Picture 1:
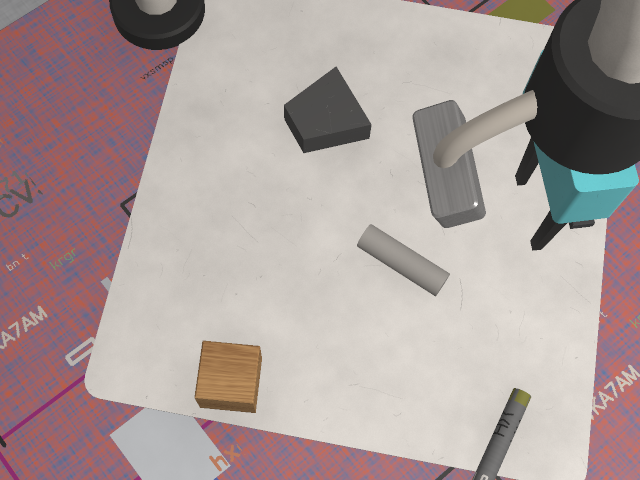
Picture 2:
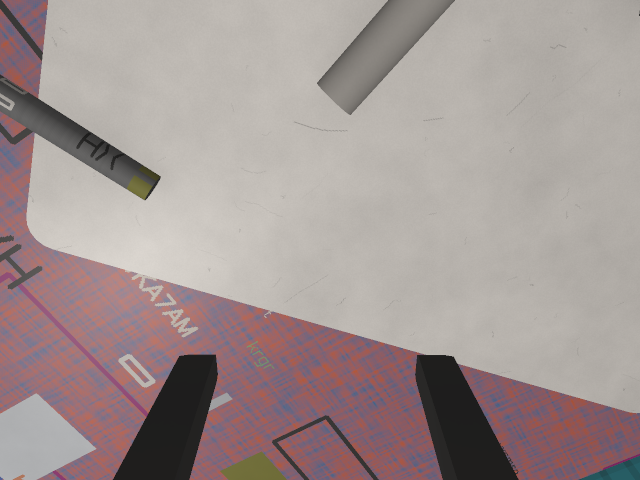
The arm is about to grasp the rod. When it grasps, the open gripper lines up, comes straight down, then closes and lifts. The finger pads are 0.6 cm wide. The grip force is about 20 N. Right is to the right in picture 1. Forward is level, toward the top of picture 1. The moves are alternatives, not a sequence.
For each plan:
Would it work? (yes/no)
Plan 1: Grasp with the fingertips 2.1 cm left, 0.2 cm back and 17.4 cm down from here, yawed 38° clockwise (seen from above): no
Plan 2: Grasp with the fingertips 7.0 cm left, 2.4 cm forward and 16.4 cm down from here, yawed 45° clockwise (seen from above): no
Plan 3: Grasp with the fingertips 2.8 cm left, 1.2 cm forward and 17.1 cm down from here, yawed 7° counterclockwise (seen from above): no
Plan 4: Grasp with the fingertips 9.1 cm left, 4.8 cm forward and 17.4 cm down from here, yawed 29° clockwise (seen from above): yes
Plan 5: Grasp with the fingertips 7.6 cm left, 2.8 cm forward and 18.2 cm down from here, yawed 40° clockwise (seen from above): yes
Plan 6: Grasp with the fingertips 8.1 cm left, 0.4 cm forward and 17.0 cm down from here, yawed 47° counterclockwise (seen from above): no
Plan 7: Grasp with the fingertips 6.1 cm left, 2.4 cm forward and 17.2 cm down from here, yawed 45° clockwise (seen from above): yes
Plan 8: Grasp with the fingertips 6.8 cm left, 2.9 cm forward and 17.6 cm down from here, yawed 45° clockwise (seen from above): yes
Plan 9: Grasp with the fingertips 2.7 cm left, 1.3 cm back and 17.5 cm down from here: no
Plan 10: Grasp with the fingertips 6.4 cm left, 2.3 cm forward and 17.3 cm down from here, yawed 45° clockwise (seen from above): yes
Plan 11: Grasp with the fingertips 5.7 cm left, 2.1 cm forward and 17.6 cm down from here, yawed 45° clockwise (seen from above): yes
